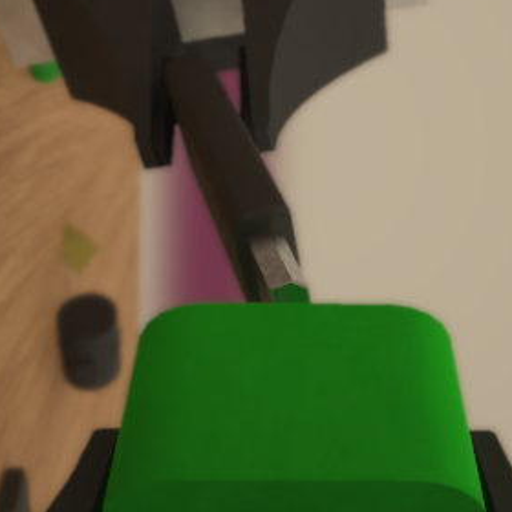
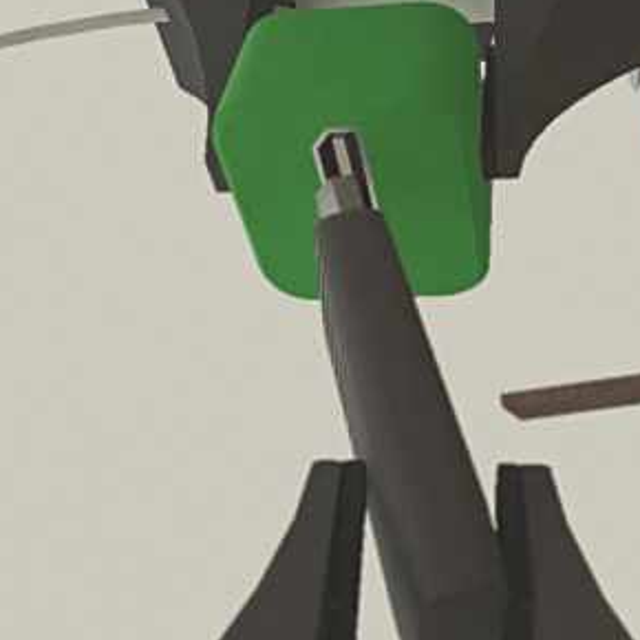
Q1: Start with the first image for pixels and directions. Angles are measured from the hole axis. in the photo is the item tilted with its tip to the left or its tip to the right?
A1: right
